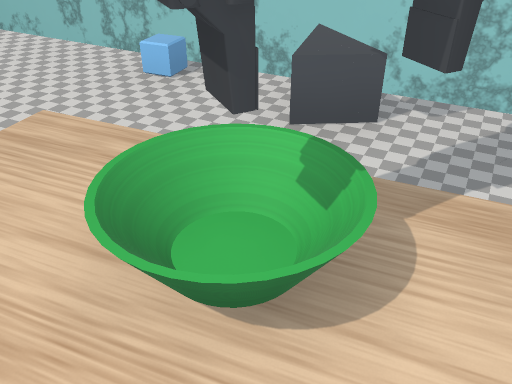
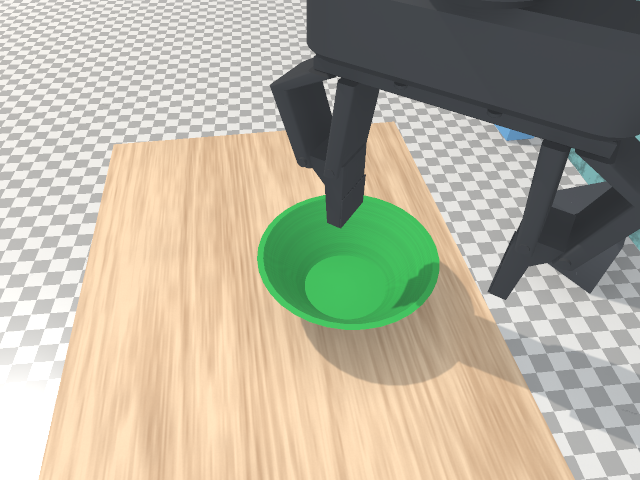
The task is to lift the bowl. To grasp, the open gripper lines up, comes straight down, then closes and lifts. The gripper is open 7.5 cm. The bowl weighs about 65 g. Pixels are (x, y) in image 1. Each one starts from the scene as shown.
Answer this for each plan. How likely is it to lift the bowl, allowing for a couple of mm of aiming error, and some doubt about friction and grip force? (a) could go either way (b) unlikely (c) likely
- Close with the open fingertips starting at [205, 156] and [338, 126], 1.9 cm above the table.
b
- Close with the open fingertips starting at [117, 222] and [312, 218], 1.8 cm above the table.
b
